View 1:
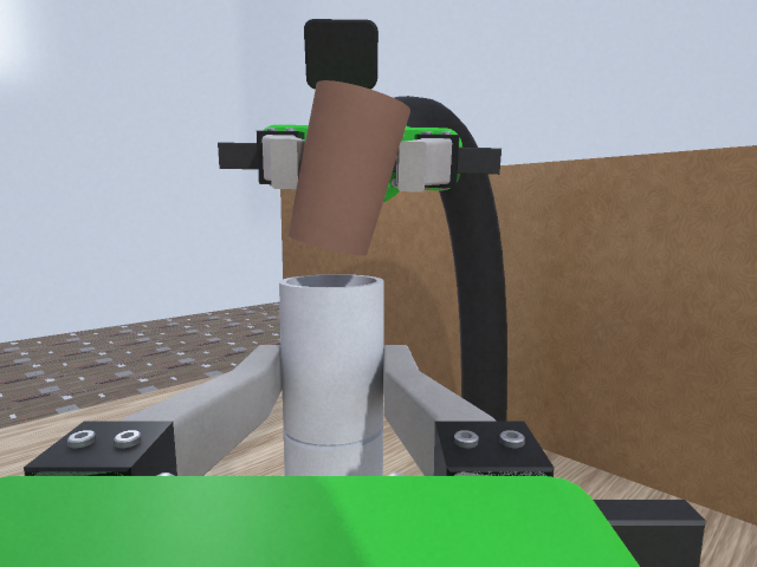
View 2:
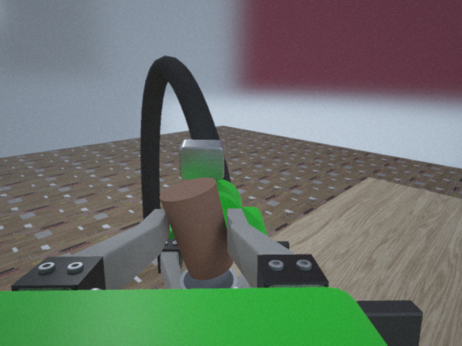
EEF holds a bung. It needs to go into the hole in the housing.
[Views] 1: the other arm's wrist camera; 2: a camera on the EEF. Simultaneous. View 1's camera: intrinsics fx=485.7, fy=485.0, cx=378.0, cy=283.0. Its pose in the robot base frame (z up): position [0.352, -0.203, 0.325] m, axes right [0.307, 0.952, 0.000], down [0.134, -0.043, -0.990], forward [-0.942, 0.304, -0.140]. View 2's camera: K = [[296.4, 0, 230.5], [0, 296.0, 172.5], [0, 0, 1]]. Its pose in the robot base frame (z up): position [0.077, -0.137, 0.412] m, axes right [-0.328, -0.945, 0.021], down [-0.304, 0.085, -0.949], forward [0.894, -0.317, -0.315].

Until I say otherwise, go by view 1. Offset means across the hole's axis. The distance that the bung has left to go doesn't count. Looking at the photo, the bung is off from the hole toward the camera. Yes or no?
No

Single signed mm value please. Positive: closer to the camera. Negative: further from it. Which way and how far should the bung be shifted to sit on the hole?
2.3

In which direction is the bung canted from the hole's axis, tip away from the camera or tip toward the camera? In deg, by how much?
away, 3 degrees

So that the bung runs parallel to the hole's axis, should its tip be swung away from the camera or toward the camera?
toward

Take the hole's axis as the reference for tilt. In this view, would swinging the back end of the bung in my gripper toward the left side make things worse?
No

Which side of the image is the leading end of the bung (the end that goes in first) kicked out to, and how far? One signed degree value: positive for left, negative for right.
14°
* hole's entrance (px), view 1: (331, 280)
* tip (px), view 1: (327, 244)
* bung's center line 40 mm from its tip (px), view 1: (360, 112)
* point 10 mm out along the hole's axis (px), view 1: (331, 247)
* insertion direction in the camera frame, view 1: [0.00, 0.99, 0.14]
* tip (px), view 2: (210, 264)
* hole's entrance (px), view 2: (208, 278)
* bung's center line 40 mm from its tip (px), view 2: (190, 196)
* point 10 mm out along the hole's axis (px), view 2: (208, 263)
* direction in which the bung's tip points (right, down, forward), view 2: [0.23, 0.93, 0.29]
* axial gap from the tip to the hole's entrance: 10.7 mm
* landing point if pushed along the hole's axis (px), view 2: (210, 281)
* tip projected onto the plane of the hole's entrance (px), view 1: (328, 279)
